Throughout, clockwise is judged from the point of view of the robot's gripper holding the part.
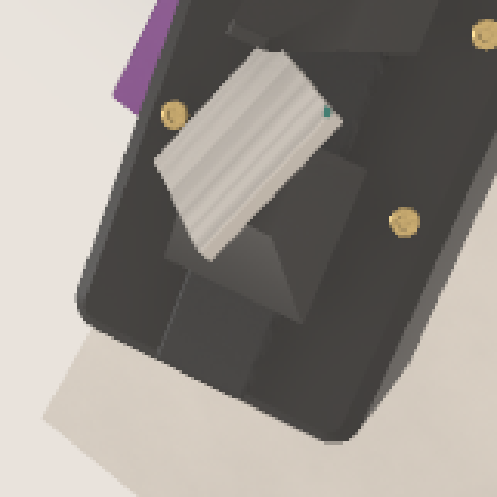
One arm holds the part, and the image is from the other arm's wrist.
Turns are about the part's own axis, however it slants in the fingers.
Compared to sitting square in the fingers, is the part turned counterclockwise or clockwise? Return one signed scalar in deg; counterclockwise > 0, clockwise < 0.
23
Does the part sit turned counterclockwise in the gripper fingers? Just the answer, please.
yes
